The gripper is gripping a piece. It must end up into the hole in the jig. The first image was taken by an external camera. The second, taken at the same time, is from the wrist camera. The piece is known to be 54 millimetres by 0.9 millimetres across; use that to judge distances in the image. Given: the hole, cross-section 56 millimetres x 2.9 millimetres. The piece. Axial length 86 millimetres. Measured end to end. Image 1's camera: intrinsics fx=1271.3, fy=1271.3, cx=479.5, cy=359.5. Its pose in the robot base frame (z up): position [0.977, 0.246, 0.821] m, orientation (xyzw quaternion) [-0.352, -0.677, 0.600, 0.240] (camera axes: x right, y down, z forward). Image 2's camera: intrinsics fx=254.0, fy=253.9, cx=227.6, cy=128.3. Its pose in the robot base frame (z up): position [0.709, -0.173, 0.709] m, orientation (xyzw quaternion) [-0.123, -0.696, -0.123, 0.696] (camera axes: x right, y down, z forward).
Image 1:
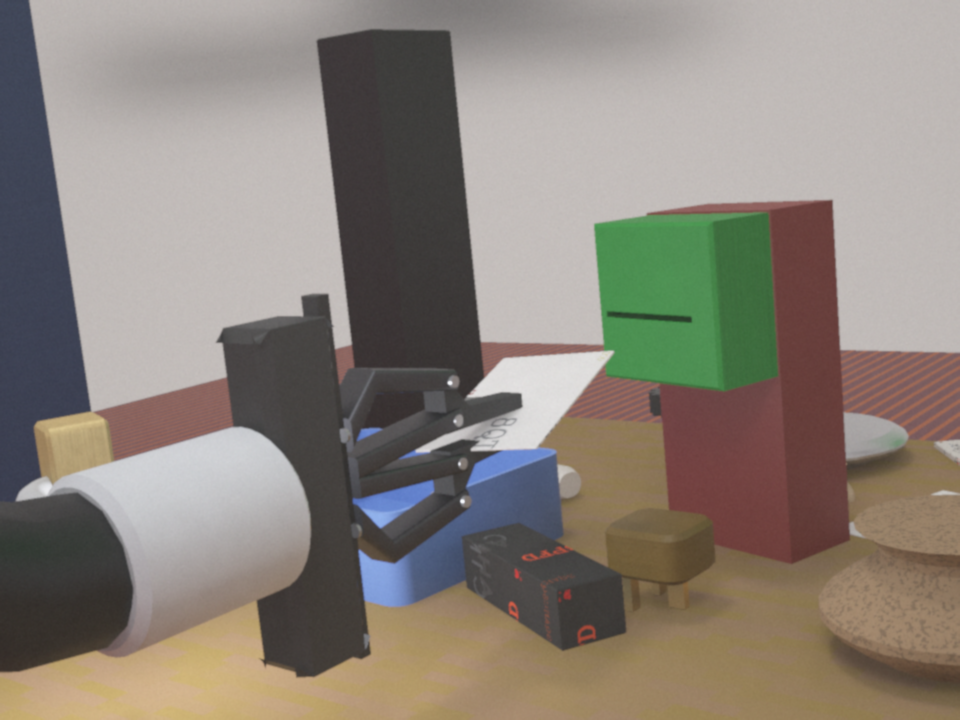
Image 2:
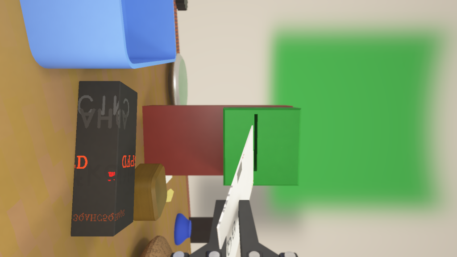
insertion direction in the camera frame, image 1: [0.80, -0.18, 0.58]
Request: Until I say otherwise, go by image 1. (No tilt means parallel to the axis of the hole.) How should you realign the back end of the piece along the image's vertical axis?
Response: Tilt it up
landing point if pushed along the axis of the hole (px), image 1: x=648, y=334
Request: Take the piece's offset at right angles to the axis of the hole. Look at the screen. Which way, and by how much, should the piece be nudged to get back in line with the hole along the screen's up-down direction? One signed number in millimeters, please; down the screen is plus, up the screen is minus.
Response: -8 mm
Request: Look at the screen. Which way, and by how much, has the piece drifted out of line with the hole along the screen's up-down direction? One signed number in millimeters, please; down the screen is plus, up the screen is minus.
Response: +8 mm
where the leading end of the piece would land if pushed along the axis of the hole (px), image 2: x=247, y=143
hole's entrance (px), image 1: x=647, y=317
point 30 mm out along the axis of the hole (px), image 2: x=259, y=149
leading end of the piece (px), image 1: x=558, y=355
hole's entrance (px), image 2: x=255, y=143
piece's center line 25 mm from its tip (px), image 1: x=535, y=380
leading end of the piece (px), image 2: x=252, y=156
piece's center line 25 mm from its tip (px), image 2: x=246, y=178
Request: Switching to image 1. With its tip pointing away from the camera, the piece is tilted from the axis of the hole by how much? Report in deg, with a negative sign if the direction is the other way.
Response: 22.1
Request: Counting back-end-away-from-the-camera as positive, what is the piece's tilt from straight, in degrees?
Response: -22.1 degrees
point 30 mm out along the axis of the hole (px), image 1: x=599, y=327
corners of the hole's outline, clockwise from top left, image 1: x=606, y=311, x=691, y=316, x=691, y=323, x=606, y=317
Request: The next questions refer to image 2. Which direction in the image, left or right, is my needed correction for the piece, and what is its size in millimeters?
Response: Right, 8 mm
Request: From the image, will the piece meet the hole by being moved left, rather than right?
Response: No
